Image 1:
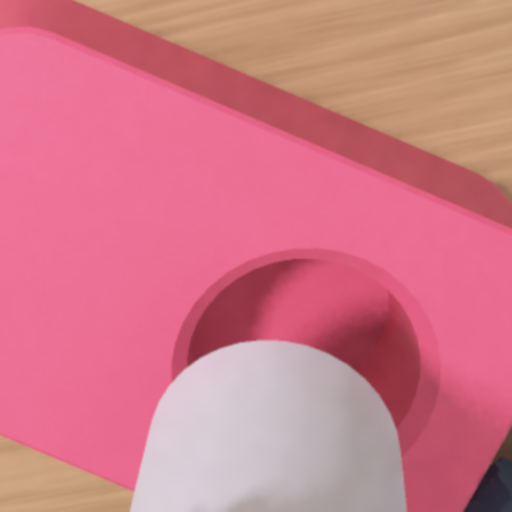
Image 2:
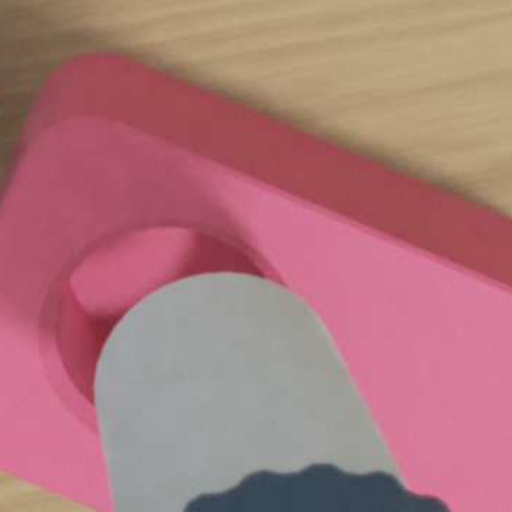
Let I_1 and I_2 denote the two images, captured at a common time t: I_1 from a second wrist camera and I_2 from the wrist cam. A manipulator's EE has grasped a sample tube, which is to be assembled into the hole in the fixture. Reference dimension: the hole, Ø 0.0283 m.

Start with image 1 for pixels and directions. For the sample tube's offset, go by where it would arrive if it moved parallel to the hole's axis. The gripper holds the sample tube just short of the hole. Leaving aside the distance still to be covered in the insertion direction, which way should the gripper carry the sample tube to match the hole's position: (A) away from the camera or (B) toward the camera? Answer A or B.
B

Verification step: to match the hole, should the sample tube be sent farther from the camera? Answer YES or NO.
NO

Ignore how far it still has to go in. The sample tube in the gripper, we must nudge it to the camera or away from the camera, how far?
To the camera, 1.3 mm.

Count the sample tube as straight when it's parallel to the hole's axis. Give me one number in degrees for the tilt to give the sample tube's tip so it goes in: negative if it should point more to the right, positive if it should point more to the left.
+7°

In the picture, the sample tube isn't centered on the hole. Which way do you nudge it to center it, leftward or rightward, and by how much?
Rightward, 5.9 mm

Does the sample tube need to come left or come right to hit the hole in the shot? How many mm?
Right, 5.9 mm
